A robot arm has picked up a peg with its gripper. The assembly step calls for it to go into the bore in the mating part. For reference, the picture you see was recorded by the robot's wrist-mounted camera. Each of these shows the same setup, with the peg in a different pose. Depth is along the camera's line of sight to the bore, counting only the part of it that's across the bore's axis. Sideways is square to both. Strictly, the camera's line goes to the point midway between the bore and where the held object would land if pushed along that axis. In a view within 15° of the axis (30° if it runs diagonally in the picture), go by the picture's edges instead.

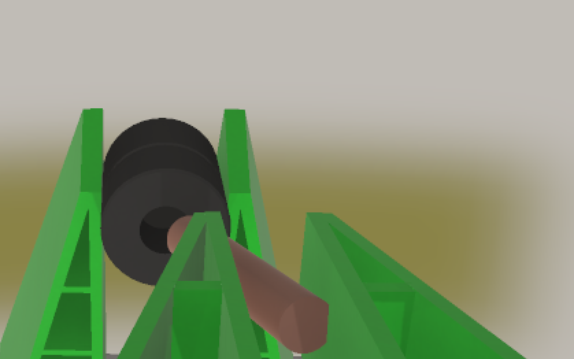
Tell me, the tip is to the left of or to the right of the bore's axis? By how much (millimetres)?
right, 3.3 mm
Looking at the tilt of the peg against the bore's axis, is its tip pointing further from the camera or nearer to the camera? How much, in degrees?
further, 8.5 degrees
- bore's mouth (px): (165, 230)
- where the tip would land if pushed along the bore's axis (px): (187, 232)

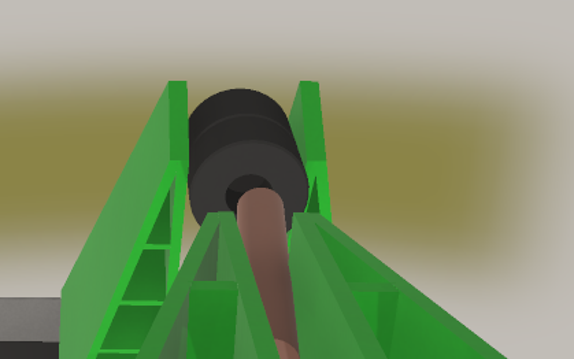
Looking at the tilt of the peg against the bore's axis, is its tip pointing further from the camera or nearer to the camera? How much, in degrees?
further, 2.7 degrees
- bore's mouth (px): (249, 195)
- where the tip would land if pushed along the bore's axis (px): (248, 158)

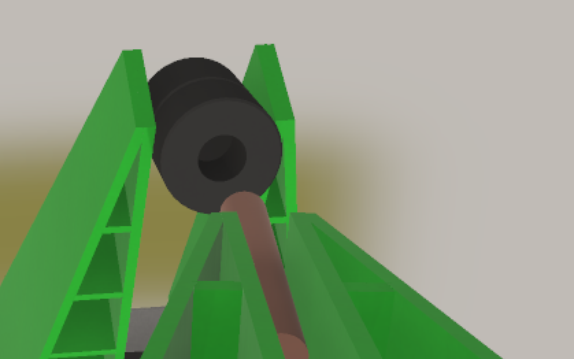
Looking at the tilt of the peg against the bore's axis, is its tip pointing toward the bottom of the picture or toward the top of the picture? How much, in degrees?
up, 0.4 degrees
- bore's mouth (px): (222, 158)
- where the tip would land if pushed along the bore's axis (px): (221, 178)

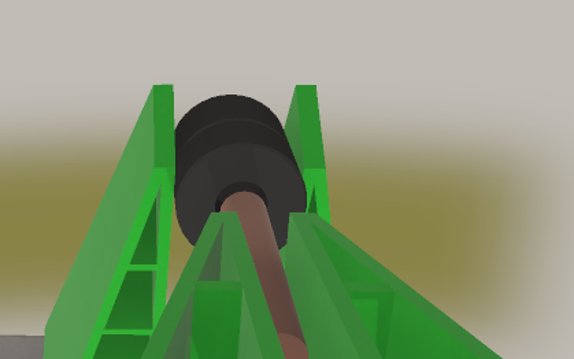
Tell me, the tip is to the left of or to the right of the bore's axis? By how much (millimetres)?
0.0 mm
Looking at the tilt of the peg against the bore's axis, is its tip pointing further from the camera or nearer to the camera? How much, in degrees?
0.0 degrees
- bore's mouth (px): (241, 205)
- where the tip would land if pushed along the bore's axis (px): (241, 205)

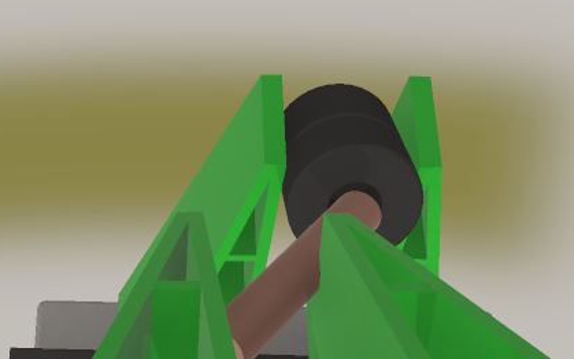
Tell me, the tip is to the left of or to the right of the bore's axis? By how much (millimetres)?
right, 0.2 mm
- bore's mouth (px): (354, 206)
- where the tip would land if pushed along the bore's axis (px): (355, 203)

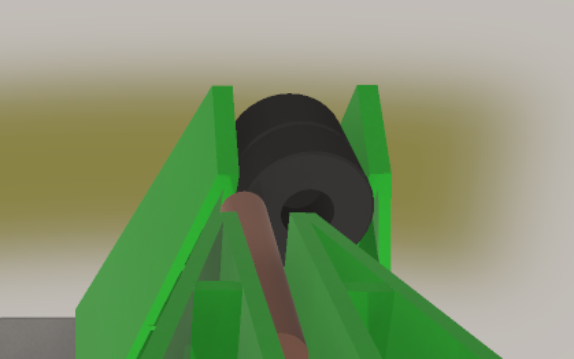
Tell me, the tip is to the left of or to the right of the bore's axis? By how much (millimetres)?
left, 8.8 mm
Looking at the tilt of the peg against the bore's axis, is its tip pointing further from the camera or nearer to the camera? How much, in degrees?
further, 3.5 degrees
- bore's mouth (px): (307, 213)
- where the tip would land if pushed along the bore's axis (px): (242, 211)
